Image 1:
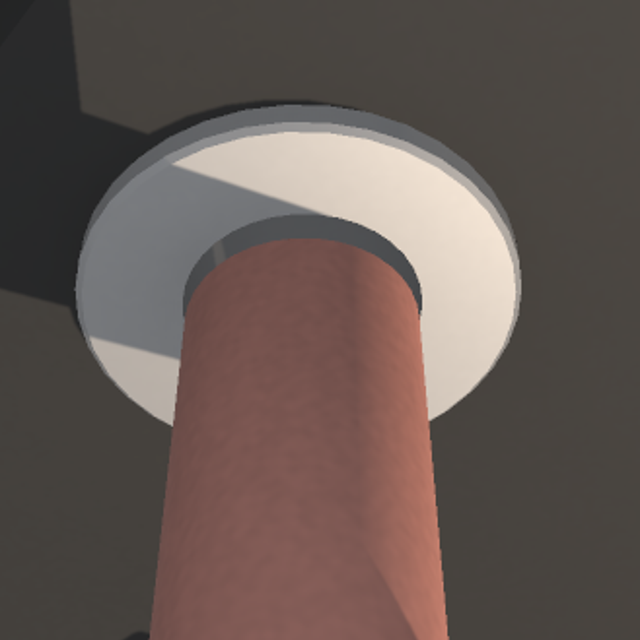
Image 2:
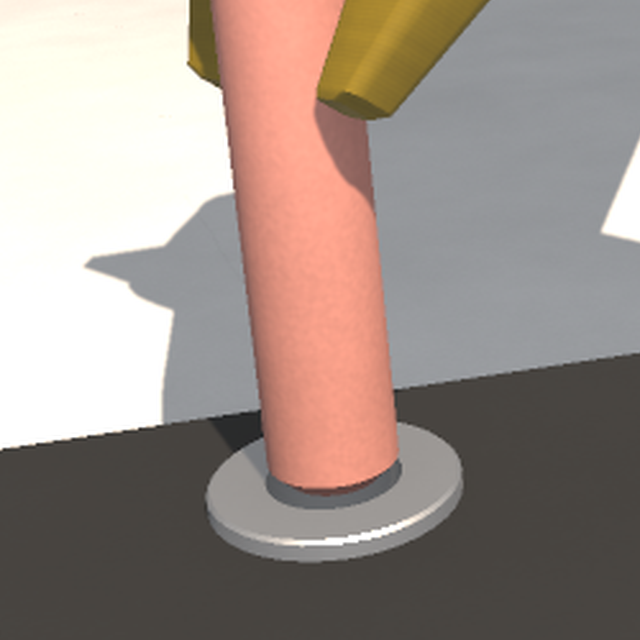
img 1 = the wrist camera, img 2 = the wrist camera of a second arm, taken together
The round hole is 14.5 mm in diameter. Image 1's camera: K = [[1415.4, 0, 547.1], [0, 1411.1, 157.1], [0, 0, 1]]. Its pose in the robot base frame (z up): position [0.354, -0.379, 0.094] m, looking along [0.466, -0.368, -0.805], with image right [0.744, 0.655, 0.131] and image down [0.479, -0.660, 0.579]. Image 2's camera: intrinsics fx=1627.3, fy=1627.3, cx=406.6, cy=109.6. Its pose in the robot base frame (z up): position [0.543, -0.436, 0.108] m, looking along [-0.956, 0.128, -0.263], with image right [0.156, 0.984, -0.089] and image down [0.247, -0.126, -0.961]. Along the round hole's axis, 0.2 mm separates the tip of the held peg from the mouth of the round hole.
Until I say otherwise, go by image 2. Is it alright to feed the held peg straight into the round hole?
Yes. It's lined up and straight, so guide it straight in.
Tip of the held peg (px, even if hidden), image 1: [303, 306]
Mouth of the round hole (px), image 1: [304, 307]
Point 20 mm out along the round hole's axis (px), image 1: [301, 572]
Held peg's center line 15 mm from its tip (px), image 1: [302, 495]
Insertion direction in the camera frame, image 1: [-0.13, -0.58, 0.80]
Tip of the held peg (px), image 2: [334, 472]
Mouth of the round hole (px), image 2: [333, 475]
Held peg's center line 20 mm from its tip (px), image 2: [315, 295]
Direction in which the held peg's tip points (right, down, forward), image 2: [0.09, 0.96, 0.26]
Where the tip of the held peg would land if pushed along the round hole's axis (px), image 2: [335, 474]
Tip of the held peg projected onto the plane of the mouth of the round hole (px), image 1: [303, 304]
